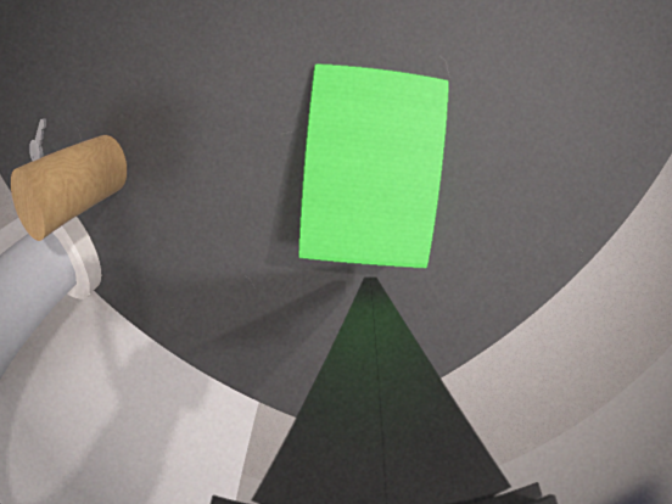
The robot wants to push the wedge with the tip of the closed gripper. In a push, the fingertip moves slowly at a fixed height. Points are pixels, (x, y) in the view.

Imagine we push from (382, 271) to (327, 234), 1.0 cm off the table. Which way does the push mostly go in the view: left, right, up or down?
left

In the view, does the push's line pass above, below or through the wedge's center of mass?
Below it

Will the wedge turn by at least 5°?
Yes.
